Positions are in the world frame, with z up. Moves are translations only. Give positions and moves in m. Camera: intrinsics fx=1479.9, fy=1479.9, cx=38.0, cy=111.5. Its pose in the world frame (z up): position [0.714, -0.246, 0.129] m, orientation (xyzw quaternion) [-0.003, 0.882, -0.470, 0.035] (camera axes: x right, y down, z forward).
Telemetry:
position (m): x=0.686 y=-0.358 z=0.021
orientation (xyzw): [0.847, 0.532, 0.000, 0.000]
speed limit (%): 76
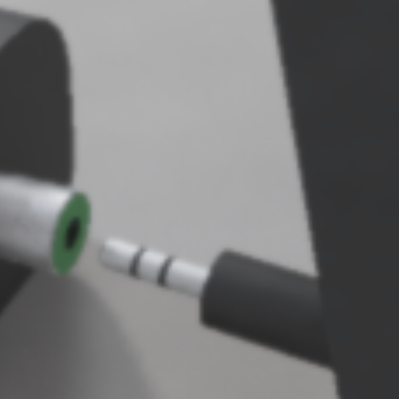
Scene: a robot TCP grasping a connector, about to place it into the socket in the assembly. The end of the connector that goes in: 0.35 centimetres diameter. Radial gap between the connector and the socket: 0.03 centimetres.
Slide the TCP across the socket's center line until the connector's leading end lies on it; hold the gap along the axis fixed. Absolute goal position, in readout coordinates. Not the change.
x=0.686 y=-0.358 z=0.022
